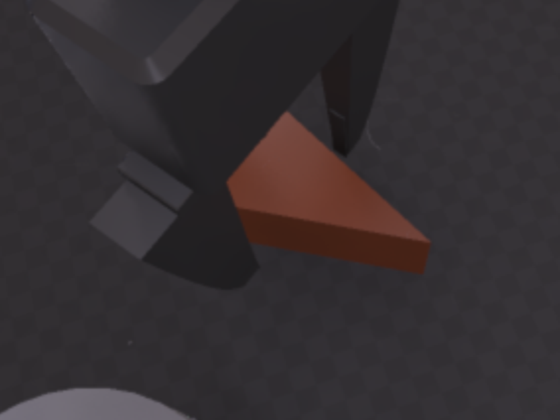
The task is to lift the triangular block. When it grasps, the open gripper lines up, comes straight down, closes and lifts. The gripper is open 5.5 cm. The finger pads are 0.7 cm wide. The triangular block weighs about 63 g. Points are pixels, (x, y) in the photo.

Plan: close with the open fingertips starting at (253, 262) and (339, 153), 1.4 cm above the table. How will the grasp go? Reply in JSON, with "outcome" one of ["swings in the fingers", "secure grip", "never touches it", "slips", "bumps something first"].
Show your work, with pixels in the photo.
Way in: clear.
The fingers overlap it by 2.6 cm from their tips.
Width at the pads: 3.4 cm
Once gripped, the pads press on it about 15° from head-on.
Weight: about 63 g
Center of mass: (306, 199), 0.4 cm horizontally from the middle of where it's gripped
The pads can hold that.
Answer: {"outcome": "secure grip"}
